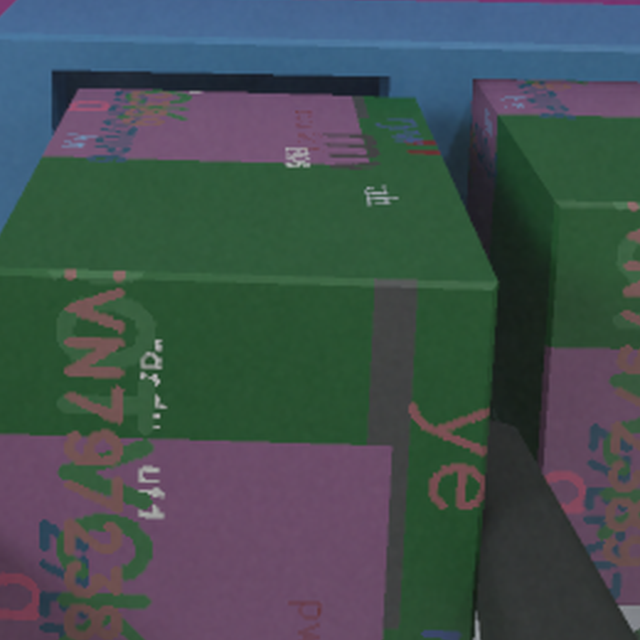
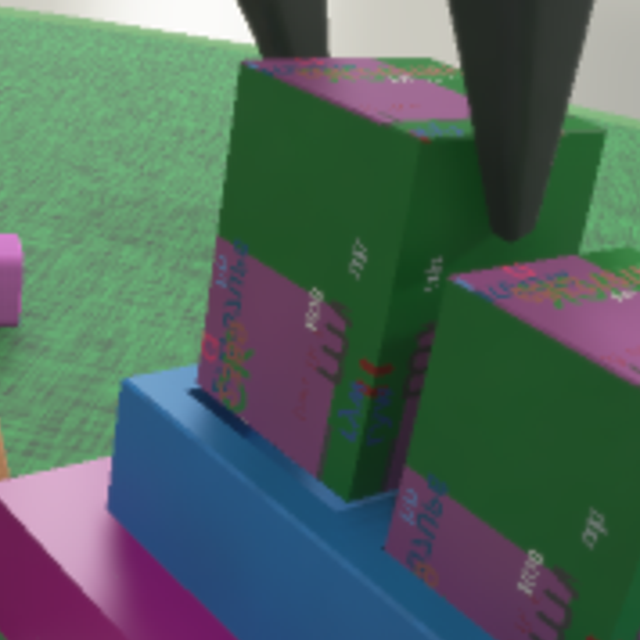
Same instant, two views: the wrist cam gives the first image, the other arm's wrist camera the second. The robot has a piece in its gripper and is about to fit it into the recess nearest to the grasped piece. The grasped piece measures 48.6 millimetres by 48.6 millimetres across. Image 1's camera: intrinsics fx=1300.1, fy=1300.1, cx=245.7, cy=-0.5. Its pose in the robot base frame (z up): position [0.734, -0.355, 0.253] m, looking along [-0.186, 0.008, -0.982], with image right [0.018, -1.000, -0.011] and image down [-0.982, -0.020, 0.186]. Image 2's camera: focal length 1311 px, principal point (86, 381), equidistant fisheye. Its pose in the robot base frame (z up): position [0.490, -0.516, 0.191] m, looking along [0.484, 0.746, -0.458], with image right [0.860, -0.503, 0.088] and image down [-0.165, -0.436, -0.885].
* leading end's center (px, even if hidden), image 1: (242, 250)
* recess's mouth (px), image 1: (218, 234)
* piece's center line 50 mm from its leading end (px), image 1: (236, 420)
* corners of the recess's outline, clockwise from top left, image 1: (51, 69), (390, 76), (377, 390), (54, 383)
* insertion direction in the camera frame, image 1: [0.01, -0.19, 0.98]
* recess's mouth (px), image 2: (351, 423)
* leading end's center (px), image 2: (361, 419)
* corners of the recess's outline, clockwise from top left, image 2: (184, 390), (362, 353), (518, 456), (336, 512)
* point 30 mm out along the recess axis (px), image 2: (378, 289)
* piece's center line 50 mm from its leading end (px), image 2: (408, 183)
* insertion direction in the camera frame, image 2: [-0.09, 0.88, 0.46]
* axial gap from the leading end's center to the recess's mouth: 3.3 mm
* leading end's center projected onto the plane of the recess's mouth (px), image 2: (358, 433)
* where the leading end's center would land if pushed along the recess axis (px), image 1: (243, 242)
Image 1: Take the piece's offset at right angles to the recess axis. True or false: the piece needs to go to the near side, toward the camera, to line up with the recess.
True
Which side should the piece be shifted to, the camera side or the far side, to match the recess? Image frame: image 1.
The camera side, 1.1 mm.
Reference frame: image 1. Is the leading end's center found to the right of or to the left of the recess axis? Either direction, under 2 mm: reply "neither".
right
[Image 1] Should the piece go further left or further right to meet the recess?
left
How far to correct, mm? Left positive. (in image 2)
1.9 mm
